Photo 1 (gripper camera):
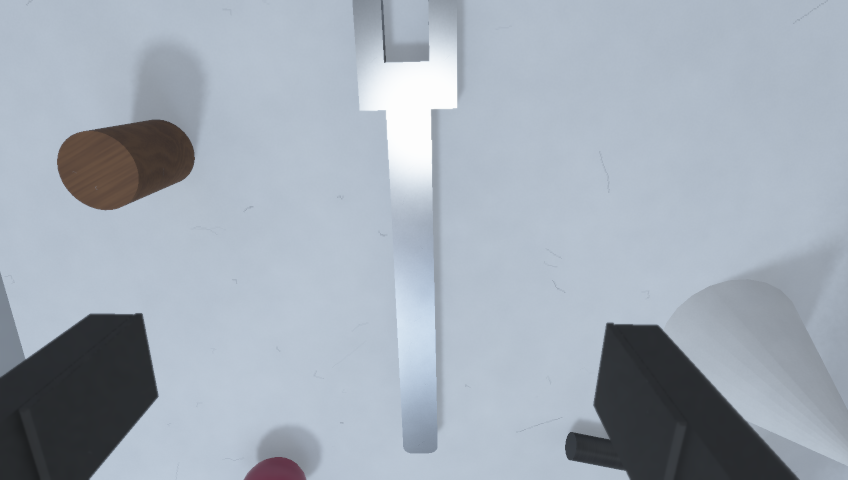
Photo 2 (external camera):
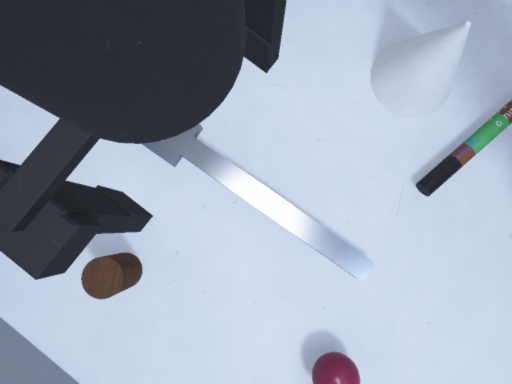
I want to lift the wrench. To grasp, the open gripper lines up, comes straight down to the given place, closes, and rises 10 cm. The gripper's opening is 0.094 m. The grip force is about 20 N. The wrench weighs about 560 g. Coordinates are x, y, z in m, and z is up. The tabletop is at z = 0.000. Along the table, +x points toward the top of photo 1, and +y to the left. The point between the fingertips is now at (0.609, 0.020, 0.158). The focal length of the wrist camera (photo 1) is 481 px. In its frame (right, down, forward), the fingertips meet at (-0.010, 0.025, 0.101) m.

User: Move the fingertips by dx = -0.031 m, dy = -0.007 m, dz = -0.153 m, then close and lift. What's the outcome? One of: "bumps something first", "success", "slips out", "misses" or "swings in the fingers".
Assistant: success
